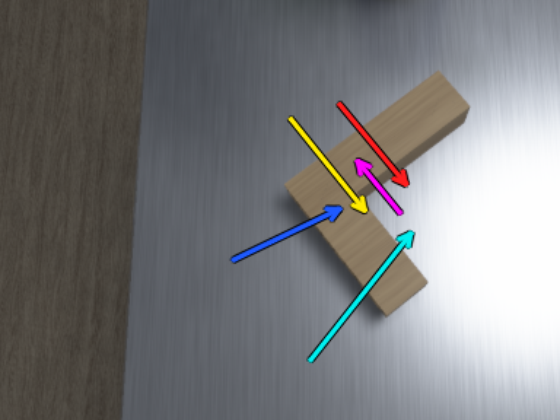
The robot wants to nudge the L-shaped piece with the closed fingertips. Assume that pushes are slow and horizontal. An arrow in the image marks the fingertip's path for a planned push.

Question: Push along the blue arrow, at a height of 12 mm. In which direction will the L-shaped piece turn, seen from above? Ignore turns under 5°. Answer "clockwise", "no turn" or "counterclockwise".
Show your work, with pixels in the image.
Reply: The push goes from (233, 259) to (339, 208).
In the image, it goes mostly right.
The center of mass is at (376, 188).
The push's line passes through the center of mass.
Pushing right, through the center of mass, slides it with almost no turn.
Answer: no turn
